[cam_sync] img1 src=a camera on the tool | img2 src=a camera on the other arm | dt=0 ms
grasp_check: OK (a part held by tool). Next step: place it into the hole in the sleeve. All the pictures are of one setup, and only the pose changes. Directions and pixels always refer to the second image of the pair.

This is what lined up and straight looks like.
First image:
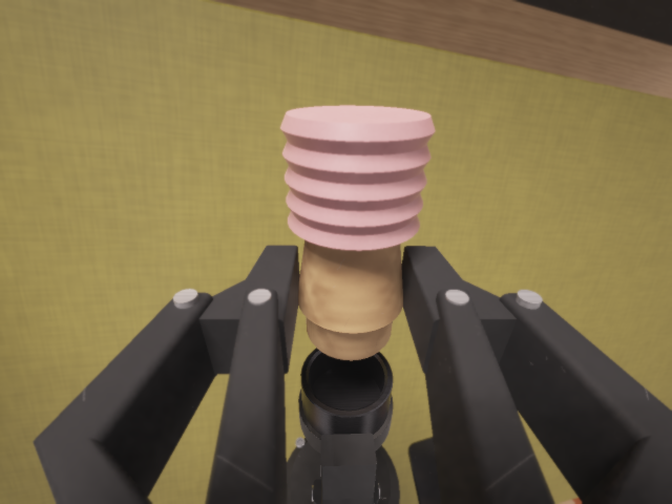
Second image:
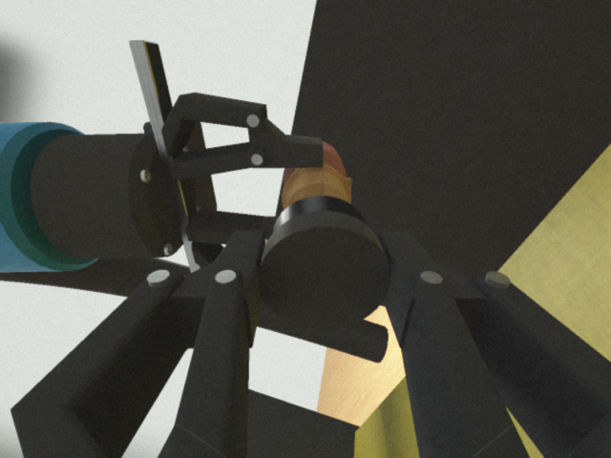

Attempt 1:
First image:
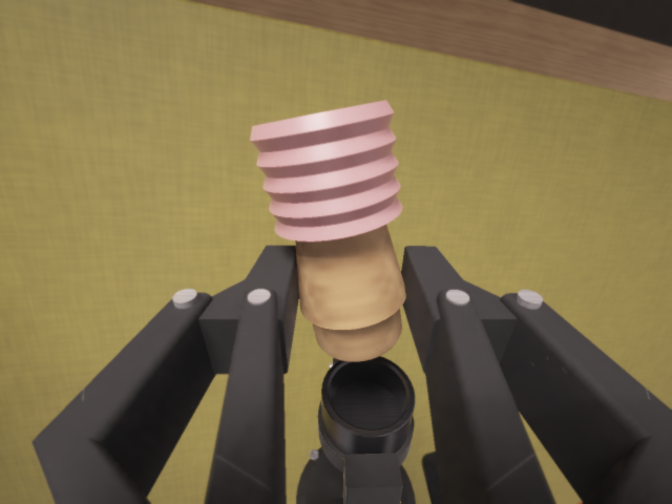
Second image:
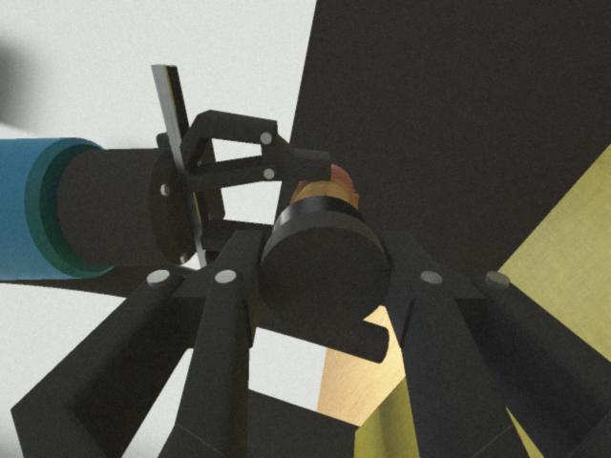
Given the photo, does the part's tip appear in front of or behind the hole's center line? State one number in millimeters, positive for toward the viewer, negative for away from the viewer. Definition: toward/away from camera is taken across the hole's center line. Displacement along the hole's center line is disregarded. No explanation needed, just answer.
-4.5

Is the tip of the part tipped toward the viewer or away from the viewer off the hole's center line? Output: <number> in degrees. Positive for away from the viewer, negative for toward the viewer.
-11

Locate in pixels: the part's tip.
(321, 216)

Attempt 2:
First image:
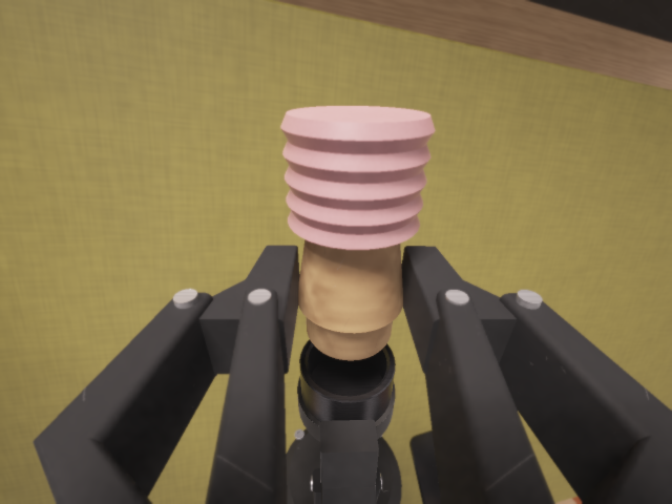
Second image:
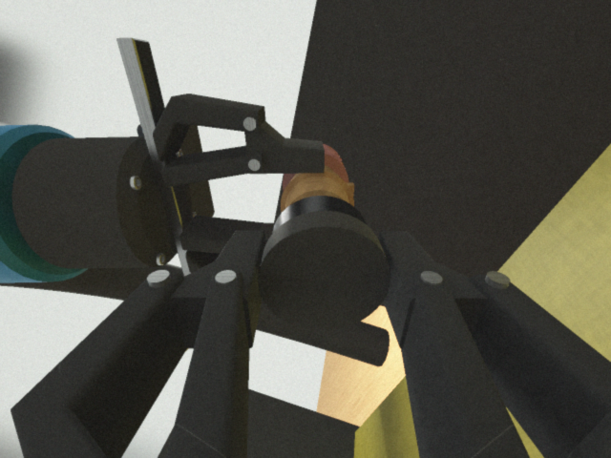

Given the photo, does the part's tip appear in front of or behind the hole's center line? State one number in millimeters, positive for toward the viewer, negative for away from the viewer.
0.0

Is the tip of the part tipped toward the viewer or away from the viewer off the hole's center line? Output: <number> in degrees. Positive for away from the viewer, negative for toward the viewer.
0

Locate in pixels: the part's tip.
(318, 221)
